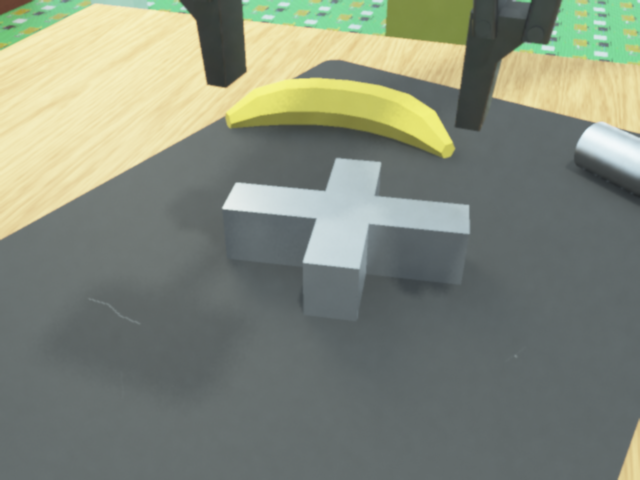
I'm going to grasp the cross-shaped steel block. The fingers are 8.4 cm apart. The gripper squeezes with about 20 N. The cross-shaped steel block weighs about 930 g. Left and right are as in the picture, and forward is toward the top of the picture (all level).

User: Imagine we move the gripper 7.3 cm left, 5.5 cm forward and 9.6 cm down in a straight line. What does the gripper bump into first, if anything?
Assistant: The cross-shaped steel block
